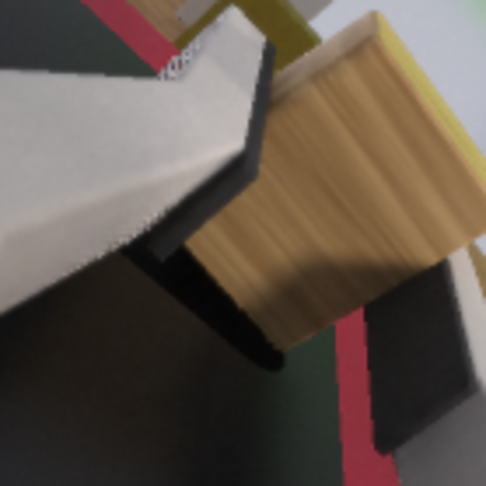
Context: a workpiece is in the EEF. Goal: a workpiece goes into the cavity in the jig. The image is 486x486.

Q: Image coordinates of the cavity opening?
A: [185, 252]
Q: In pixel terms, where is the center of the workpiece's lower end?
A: [220, 255]
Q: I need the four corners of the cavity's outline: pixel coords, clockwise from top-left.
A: [93, 121], [286, 293], [285, 389], [59, 199]
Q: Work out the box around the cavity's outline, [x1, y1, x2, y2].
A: [59, 121, 286, 389]
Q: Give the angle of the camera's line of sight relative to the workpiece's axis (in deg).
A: 66 degrees
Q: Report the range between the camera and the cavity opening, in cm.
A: 9.1 cm
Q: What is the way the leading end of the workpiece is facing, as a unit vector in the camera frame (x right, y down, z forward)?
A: [-0.81, 0.52, 0.29]
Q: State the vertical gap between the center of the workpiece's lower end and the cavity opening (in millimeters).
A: 1.4 mm
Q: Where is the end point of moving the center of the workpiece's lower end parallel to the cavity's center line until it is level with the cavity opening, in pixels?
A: [209, 263]
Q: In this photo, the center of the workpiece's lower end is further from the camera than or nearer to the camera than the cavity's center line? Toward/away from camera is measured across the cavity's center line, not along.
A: Further
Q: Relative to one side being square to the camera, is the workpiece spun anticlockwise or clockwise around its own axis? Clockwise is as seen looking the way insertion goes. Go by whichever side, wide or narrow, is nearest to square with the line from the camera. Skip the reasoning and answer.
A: Anticlockwise
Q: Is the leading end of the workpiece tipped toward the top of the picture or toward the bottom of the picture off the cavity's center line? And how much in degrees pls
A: Up, 7 degrees
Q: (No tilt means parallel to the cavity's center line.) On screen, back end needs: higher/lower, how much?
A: Higher, 7°
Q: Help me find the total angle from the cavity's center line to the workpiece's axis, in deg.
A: 7 degrees
